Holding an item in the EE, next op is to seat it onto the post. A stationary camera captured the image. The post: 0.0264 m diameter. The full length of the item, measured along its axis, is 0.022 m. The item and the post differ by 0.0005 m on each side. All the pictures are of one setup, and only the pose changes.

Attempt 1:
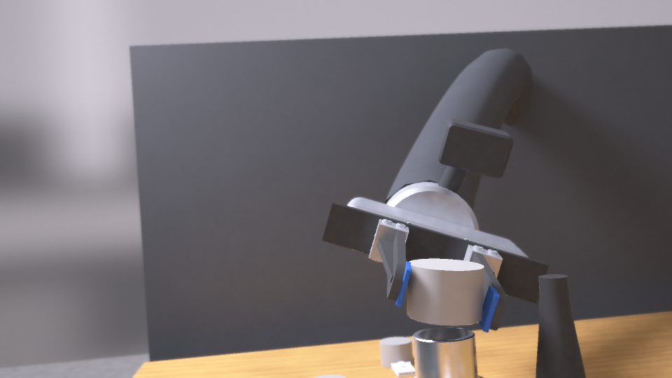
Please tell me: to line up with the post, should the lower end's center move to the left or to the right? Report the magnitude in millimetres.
0.9 mm left
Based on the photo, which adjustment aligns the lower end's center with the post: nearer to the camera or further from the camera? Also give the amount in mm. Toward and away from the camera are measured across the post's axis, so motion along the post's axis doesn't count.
2.4 mm further
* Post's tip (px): [443, 333]

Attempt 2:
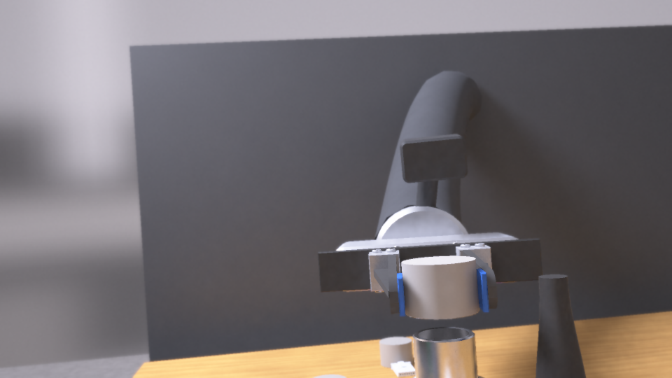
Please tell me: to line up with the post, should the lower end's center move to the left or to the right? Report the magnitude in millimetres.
0.0 mm
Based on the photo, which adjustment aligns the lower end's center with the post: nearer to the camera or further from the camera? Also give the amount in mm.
0.0 mm
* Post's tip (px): [443, 333]

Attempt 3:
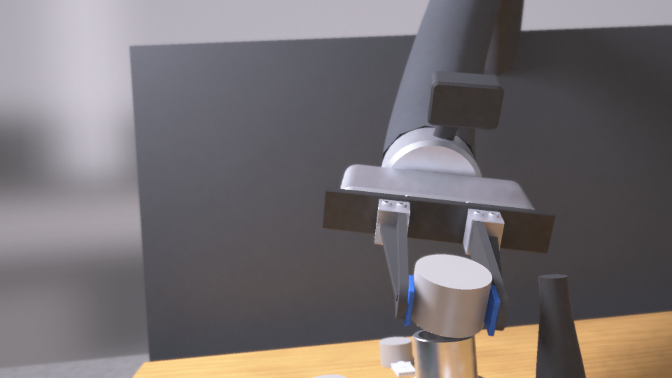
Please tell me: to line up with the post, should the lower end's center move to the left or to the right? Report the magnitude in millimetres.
1.5 mm left
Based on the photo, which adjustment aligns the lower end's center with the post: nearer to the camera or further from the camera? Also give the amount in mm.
1.4 mm further
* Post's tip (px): [443, 333]

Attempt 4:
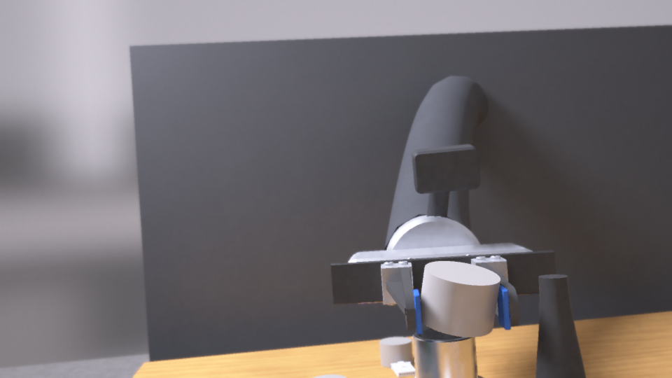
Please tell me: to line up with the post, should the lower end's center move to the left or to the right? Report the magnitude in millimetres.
5.2 mm left
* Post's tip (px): [443, 333]

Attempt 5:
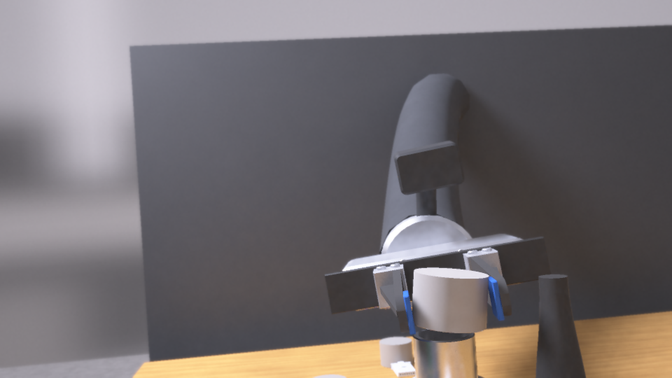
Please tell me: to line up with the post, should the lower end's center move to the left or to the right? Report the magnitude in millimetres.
2.4 mm left
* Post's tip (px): [443, 333]

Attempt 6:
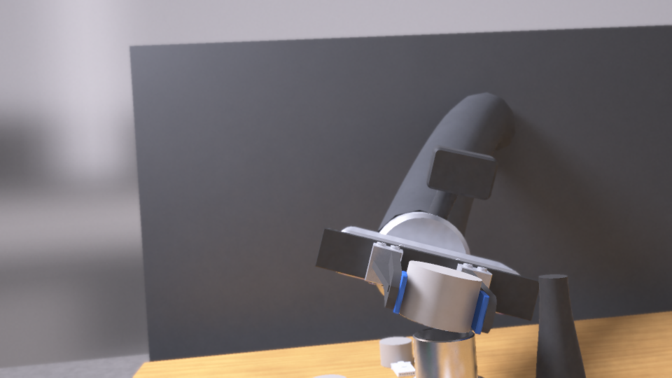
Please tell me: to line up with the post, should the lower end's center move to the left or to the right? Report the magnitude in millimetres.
3.9 mm right
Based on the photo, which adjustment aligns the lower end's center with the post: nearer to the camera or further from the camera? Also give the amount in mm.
0.7 mm further
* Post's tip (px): [443, 333]

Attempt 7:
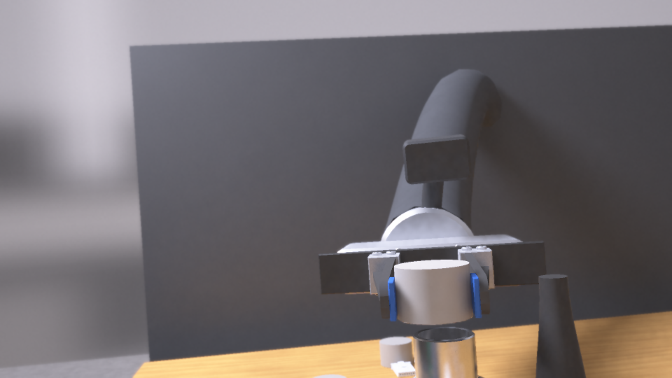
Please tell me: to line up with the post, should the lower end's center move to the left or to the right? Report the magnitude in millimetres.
3.1 mm right
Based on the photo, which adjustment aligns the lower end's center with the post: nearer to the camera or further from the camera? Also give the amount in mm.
4.7 mm further
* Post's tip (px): [443, 333]

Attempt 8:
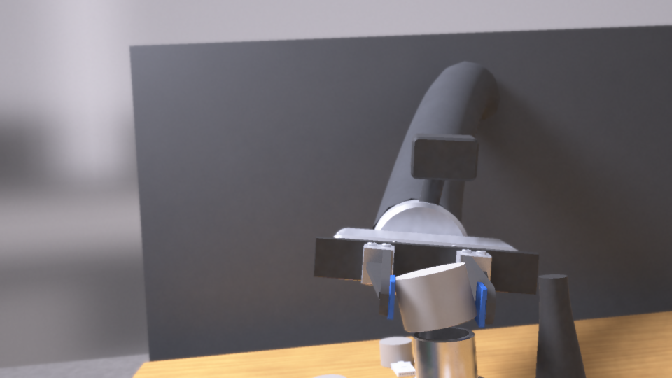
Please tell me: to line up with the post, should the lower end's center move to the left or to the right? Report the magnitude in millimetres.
0.7 mm right
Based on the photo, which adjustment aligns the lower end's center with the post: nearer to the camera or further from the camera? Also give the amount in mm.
2.1 mm further
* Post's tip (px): [443, 333]
